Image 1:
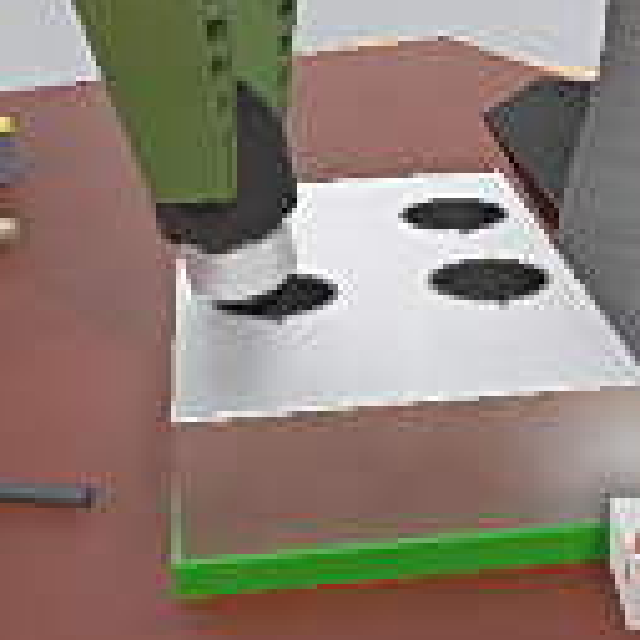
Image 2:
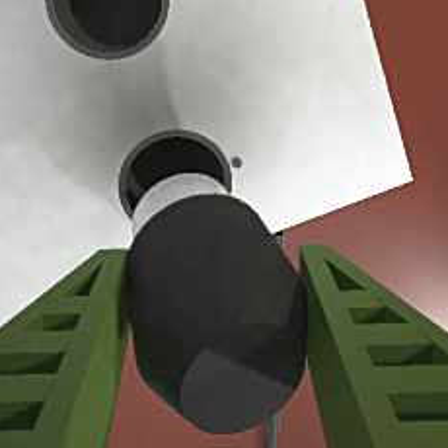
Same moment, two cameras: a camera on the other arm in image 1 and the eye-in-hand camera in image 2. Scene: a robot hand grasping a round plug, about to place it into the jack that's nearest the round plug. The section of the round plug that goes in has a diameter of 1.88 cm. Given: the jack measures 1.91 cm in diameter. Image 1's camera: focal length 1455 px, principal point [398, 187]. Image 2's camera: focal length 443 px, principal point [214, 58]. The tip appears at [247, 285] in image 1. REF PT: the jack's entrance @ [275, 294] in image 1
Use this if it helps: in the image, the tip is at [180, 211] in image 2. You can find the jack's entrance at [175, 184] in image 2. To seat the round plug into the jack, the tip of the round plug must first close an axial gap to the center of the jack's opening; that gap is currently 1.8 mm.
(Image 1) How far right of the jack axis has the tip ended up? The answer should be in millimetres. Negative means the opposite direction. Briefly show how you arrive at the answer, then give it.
Tip at [247, 285], jack at [275, 294]
Gap along the axis ≈ 1.8 mm
Pushed straight in, it lands at [248, 295]
Its miss has a component of 27.1 px left
Scale that way ≈ 5.92 px/mm
Offset = 27.1 / 5.92 = 4.6 mm
Answer: -4.6
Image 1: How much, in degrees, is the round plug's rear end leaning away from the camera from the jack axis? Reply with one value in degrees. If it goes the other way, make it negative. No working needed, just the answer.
-8
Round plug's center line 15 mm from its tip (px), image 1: [228, 206]
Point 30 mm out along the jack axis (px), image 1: [266, 122]
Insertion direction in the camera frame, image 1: [0.03, 0.96, 0.29]
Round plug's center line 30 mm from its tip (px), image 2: [232, 345]
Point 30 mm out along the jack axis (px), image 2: [183, 283]
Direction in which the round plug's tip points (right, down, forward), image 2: [-0.29, -0.23, 0.93]
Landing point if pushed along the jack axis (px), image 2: [180, 207]
